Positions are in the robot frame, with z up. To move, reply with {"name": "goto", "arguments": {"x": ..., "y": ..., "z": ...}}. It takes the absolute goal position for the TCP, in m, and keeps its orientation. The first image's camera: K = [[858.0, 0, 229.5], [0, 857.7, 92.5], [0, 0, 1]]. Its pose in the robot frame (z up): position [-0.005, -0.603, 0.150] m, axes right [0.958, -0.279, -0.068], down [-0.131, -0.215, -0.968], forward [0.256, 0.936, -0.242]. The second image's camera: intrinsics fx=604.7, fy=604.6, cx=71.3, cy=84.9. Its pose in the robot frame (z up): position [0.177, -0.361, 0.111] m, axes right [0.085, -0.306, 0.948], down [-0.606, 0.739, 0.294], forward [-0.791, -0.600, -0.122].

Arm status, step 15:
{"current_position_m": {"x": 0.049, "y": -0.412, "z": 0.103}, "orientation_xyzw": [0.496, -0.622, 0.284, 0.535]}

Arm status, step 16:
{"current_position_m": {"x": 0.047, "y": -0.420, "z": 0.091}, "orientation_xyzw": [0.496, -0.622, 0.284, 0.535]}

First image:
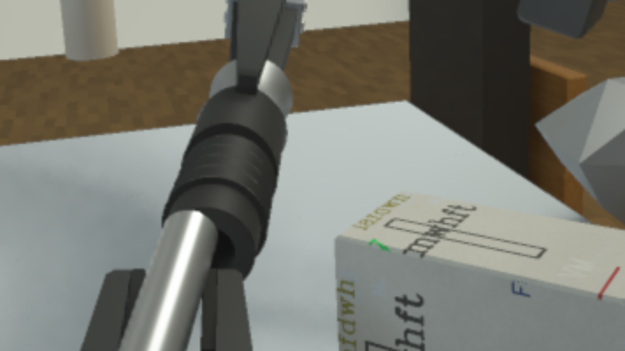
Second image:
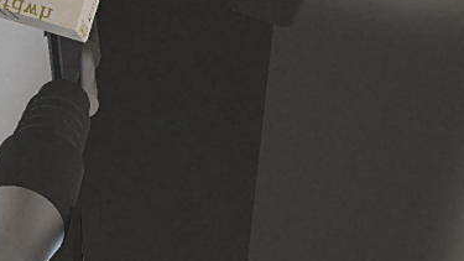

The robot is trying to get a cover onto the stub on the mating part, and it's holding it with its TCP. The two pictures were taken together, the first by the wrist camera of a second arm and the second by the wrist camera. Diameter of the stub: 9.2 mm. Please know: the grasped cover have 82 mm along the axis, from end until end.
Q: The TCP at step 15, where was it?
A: {"x": 0.049, "y": -0.412, "z": 0.103}

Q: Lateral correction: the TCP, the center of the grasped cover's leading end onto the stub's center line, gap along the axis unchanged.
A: {"name": "goto", "arguments": {"x": 0.045, "y": -0.421, "z": 0.098}}
